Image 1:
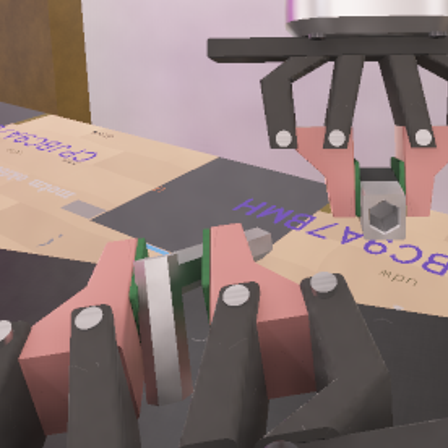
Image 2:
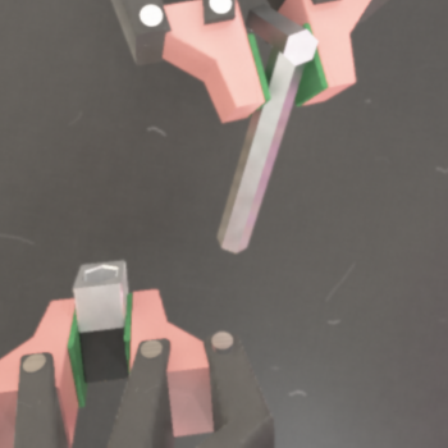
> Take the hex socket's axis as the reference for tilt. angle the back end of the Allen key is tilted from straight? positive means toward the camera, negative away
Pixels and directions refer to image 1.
+18°
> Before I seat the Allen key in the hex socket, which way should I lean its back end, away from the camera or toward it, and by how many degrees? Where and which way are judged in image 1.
Away from the camera, by 18 degrees.
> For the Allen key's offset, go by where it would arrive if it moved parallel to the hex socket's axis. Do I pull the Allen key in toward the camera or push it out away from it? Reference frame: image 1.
Pull it in toward the camera, 4 mm.
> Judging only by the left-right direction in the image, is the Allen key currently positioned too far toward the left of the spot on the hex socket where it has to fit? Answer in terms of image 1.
Yes
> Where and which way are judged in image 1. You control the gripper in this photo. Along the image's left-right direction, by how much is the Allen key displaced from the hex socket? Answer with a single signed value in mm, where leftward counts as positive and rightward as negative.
+34 mm
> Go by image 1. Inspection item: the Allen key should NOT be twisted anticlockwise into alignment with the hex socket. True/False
True
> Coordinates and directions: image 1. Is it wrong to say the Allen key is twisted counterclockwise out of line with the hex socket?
No
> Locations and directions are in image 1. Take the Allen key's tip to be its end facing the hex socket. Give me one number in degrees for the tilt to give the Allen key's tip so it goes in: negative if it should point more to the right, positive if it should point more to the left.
+15°
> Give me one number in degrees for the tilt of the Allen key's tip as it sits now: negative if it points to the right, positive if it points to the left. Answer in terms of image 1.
-15°
